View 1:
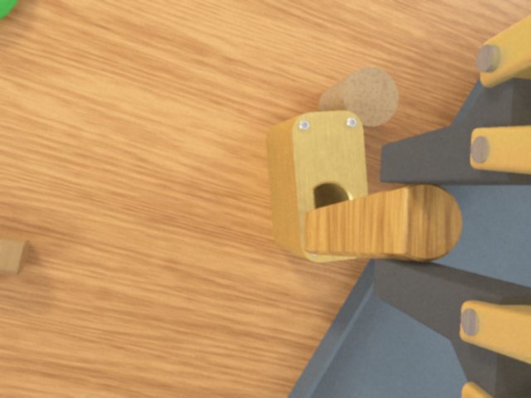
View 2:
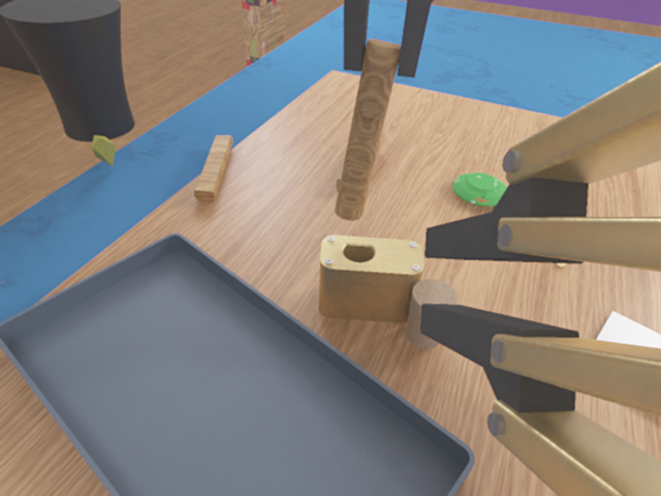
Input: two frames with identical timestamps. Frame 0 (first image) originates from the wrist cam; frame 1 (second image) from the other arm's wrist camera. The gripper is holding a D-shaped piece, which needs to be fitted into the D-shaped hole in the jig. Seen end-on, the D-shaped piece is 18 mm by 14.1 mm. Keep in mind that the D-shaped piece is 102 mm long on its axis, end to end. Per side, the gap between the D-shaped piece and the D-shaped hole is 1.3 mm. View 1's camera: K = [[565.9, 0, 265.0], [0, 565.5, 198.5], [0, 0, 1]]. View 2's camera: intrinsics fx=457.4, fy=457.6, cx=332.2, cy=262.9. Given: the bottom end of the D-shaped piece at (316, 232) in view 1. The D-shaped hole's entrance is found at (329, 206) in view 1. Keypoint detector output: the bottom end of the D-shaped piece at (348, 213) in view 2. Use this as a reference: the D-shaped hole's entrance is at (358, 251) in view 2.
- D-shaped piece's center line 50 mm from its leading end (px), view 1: (354, 228)
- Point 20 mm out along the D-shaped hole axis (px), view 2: (361, 226)
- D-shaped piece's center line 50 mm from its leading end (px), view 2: (364, 140)
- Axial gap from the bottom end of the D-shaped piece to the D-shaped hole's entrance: 19 mm
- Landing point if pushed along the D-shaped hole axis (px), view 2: (346, 236)
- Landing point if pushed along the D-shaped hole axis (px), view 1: (301, 228)
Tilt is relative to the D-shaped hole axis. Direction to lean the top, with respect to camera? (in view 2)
Toward the camera.
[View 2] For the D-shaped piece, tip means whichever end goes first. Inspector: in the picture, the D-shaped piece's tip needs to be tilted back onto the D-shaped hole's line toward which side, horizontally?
Right
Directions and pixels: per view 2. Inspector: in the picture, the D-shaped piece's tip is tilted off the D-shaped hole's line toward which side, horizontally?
Left
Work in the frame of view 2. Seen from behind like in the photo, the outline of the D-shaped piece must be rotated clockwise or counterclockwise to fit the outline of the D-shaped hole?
counterclockwise
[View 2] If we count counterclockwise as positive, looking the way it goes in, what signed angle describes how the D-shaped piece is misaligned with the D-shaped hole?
-7.9°
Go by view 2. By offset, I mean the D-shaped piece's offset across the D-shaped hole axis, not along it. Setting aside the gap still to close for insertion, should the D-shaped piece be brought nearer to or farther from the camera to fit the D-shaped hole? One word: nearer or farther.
nearer
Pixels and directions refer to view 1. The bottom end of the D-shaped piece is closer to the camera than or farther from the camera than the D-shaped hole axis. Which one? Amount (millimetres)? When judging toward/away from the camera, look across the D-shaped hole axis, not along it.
Closer, 11 mm
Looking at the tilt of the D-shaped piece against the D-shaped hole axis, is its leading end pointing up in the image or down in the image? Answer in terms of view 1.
Down
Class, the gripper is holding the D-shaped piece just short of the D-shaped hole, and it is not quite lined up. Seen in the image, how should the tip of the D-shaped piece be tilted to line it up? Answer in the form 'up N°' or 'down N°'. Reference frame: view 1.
up 5.1°
